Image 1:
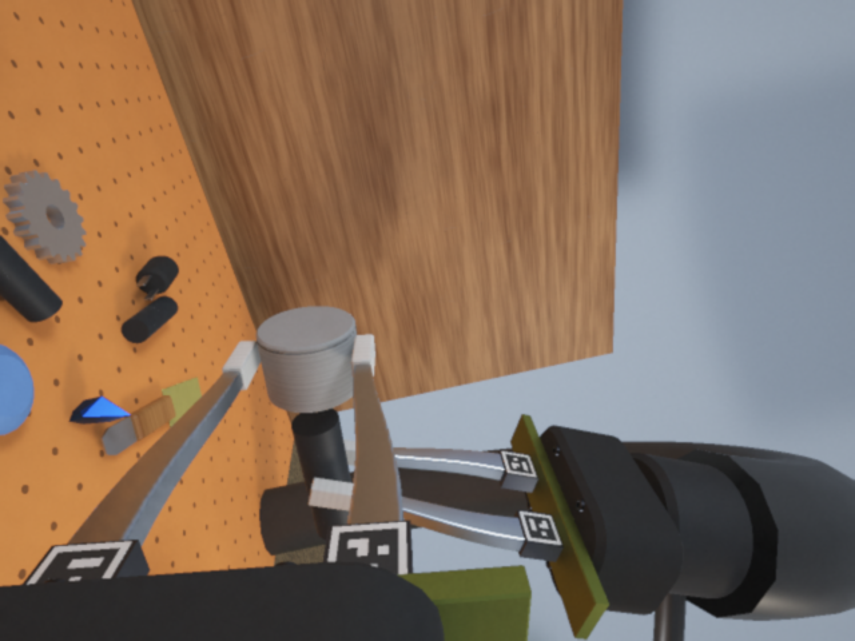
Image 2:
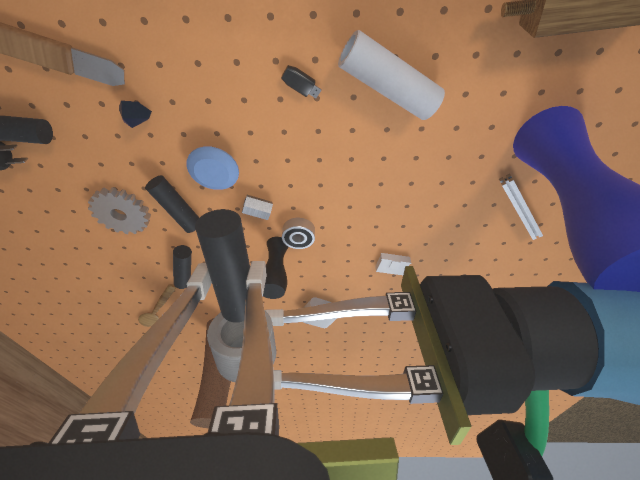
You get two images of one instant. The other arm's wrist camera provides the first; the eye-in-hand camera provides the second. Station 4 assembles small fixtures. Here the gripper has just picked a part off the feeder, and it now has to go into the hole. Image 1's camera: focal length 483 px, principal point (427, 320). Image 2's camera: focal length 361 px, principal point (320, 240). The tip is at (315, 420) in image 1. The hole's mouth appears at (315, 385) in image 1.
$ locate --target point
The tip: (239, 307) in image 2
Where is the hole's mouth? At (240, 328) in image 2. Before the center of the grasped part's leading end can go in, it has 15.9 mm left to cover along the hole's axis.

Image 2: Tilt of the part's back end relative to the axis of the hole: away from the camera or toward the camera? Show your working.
If it were straight, the part would be seen about 42° from end-on
It's seen about 39° from end-on
Its back end leans 42 - 39 = 3° toward the camera, so its tip points away from the camera
Answer: toward

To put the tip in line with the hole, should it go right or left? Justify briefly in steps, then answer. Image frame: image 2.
Tip at (239, 307), hole at (240, 328)
Gap along the axis ≈ 15.9 mm
Pushed straight in, it lands at (243, 325)
Its miss has a component of 3.8 px right
Scale that way ≈ 1.83 px/mm
Offset = 3.8 / 1.83 = 2.1 mm
Answer: left

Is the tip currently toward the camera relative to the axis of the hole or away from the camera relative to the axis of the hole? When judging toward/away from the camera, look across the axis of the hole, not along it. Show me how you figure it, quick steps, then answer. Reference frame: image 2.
Image 2: tip at (239, 307), hole at (240, 328)
Image 1: tip at (315, 420), hole at (315, 385)
Let g be the gap along the axis, d the offset away from image 2's camera, and s the offset to the right in image 2
s ≈ 2.1 mm
In image 2 it looks 10.9 mm out along the axis: 0.62 g + 0.78 d - 0.01 s = 10.9
In image 1 it looks 14.0 mm out along the axis: 0.85 g - 0.26 d + 0.46 s = 14.0
Solving: g = 15.8 mm, d = 1.5 mm
Answer: away
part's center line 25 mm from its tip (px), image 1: (325, 467)
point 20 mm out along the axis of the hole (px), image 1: (321, 426)
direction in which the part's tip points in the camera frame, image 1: [-0.07, -0.90, -0.44]
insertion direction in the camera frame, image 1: [-0.03, -0.90, -0.43]
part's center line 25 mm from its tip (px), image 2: (231, 276)
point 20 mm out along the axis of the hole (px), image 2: (234, 305)
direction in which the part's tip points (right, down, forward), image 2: [0.00, 0.74, 0.67]
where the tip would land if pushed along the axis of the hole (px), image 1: (310, 388)
